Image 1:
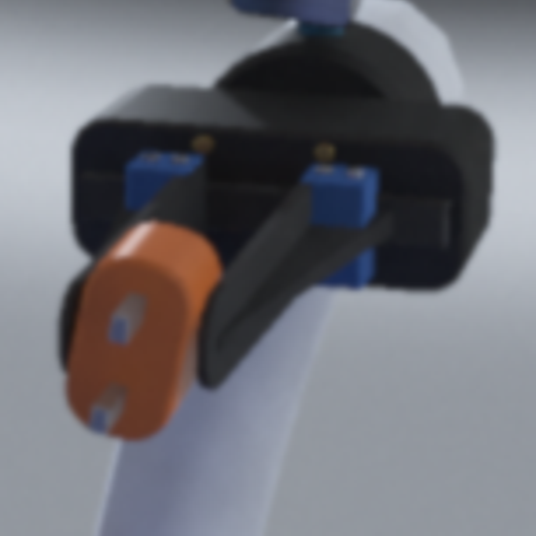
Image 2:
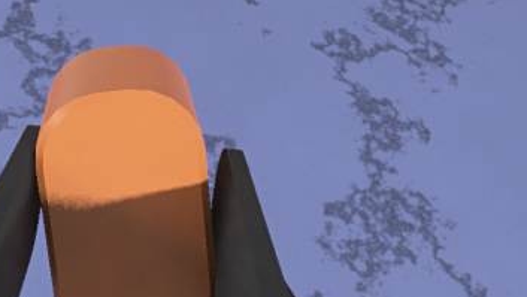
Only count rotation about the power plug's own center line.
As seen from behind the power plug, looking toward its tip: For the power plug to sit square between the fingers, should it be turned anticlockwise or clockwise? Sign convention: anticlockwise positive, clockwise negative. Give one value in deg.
-12

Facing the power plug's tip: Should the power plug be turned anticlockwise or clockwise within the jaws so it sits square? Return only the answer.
Anticlockwise

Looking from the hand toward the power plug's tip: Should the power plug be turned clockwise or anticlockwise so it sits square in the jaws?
Clockwise
